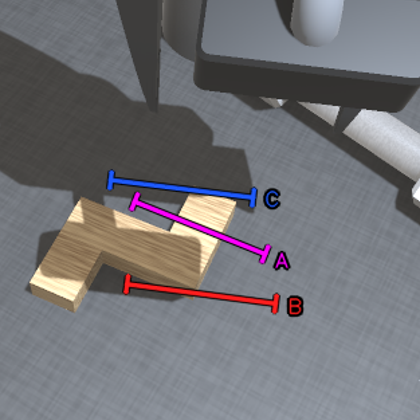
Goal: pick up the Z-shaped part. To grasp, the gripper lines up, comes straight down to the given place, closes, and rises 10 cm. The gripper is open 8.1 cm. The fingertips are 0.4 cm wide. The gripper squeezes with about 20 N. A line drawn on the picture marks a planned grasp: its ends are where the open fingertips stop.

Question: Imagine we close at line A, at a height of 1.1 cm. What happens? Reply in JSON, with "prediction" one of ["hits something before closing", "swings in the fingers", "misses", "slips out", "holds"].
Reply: {"prediction": "holds"}
